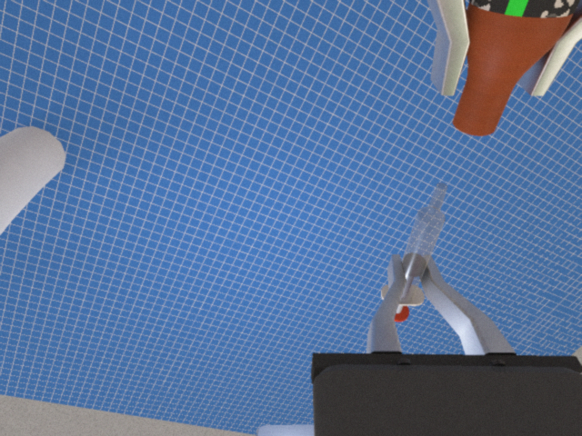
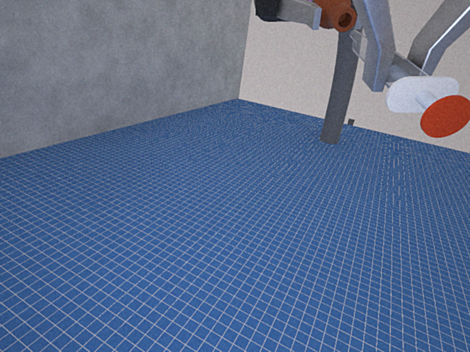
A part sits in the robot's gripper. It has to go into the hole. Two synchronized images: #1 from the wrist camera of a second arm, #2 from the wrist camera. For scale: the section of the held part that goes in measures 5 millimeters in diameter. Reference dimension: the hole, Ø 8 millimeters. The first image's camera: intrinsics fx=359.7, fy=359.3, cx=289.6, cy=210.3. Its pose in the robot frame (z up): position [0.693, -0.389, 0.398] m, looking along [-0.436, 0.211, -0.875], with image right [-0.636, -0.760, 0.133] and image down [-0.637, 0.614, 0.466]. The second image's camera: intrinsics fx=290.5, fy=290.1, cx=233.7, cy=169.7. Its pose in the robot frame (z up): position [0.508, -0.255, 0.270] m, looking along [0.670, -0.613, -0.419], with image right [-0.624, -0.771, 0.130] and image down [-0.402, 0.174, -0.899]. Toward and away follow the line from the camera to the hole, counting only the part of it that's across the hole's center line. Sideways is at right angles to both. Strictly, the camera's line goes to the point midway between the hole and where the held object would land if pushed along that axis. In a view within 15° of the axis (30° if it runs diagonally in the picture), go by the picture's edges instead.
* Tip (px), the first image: [442, 185]
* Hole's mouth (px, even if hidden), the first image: [473, 126]
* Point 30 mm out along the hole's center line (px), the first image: [446, 194]
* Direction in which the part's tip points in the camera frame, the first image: [0.00, -0.73, -0.68]
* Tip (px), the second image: [353, 33]
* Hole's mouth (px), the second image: [345, 20]
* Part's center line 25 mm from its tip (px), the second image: [370, 48]
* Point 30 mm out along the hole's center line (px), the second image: [361, 34]
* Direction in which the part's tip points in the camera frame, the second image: [0.01, -0.64, 0.77]
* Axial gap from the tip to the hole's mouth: 26.2 mm
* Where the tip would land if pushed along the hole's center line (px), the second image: [340, 21]
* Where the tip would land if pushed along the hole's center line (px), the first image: [464, 125]
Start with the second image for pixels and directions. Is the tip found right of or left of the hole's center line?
Left
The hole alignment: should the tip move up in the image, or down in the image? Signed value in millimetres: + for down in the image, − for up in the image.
-0.8
